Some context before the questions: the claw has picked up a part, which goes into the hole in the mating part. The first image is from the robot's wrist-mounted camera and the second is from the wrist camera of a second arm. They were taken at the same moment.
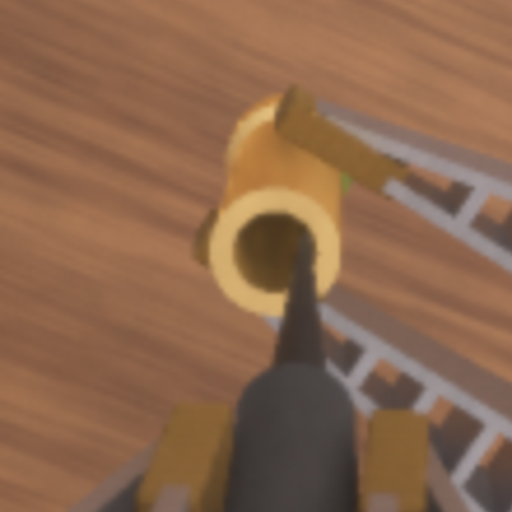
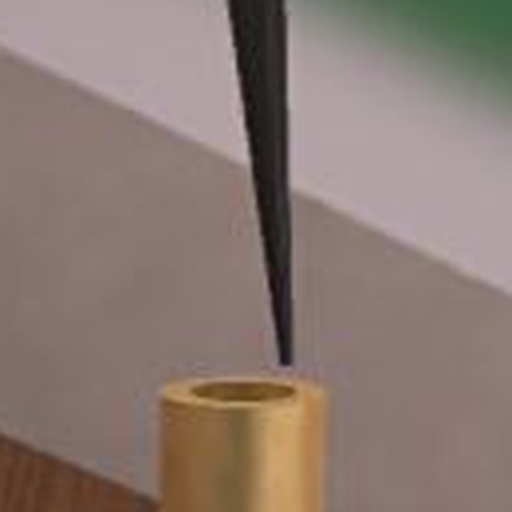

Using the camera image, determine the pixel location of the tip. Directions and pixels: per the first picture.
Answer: (305, 237)

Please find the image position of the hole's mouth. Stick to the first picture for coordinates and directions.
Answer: (275, 252)

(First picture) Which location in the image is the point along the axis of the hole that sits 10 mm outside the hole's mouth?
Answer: (271, 277)

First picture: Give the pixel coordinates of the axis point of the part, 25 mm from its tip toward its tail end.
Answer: (300, 330)

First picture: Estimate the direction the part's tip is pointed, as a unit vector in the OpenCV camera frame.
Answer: [0.00, -0.27, 0.96]

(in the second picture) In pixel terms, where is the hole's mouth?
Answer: (243, 391)

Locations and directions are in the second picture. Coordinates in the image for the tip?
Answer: (286, 365)

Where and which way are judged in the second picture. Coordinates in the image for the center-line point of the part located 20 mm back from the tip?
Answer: (268, 143)

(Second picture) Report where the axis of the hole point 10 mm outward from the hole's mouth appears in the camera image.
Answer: (244, 282)

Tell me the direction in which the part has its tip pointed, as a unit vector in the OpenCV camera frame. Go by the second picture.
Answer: [0.07, 0.98, 0.20]

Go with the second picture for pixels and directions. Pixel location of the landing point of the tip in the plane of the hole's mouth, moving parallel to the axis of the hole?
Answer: (286, 395)

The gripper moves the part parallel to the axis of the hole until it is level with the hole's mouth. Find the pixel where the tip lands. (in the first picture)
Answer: (306, 231)

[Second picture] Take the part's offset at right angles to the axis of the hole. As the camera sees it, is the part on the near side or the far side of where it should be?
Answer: the near side

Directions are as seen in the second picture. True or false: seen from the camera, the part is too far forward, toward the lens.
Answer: True

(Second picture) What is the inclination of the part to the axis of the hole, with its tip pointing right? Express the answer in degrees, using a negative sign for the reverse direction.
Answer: 6

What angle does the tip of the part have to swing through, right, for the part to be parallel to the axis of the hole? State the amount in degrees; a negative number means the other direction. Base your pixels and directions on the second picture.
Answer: -6

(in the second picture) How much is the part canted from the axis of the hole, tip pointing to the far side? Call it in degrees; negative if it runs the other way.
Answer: 3

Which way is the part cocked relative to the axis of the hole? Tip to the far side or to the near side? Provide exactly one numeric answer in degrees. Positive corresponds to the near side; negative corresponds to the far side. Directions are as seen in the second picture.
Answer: -3

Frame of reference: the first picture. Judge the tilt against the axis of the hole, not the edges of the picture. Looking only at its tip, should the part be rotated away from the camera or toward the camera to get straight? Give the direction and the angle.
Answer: Away from the camera, 6°

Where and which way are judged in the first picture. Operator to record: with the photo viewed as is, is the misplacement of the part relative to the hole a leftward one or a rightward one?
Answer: Rightward

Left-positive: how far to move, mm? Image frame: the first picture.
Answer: 3.3 mm
